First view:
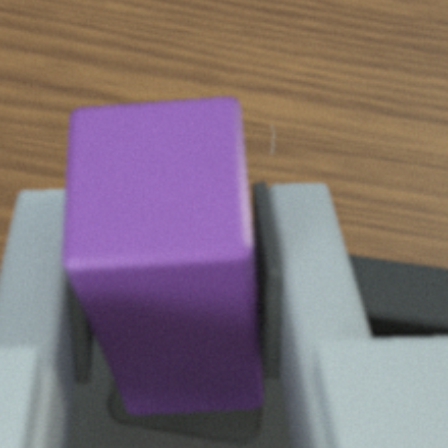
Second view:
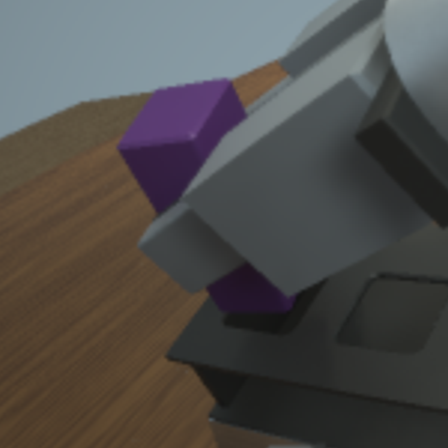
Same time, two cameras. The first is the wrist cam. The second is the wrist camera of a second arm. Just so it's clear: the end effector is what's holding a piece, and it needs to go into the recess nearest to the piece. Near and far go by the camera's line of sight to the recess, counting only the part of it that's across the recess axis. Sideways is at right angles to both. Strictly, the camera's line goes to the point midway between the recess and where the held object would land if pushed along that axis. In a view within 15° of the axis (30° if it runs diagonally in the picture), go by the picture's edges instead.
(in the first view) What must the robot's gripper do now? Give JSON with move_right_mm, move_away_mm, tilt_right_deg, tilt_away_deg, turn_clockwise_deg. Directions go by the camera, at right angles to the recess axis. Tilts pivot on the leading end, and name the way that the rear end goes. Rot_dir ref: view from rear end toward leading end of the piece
{"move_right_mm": -0.1, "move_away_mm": 0.0, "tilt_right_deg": 5, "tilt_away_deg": 3, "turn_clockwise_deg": 10}
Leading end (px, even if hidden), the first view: [192, 343]
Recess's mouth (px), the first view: [191, 355]
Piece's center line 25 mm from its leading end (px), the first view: [177, 277]
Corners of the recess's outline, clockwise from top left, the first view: [135, 278], [268, 299], [255, 443], [107, 417]
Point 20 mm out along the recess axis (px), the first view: [191, 301]
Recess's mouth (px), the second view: [275, 296]
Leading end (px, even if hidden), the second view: [267, 281]
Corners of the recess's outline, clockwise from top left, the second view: [263, 262], [332, 268], [289, 334], [219, 323]
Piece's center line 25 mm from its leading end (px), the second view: [225, 208]
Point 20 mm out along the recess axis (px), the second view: [242, 235]
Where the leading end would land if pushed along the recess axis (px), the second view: [275, 296]
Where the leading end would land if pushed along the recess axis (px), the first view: [192, 356]

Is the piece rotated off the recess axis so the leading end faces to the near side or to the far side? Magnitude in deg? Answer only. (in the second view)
5.1° to the far side
